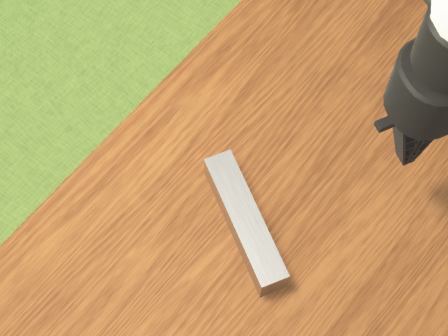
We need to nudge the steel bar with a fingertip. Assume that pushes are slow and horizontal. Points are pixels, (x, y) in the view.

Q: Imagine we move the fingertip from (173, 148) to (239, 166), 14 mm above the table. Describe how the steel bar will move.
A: It slides, and turns clockwise by about 15° (seen from above).
